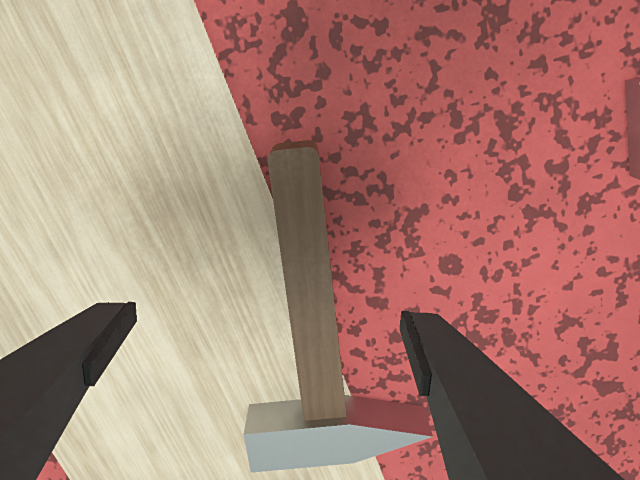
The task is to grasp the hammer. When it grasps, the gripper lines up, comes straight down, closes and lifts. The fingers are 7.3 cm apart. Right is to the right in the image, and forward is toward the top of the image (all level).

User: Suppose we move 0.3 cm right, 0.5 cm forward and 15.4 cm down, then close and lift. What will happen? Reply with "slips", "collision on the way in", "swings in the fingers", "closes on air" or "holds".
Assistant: swings in the fingers

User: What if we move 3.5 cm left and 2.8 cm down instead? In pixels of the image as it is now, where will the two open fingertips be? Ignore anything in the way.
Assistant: (57, 271) and (281, 279)

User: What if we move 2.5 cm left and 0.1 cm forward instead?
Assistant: (44, 307) and (309, 316)
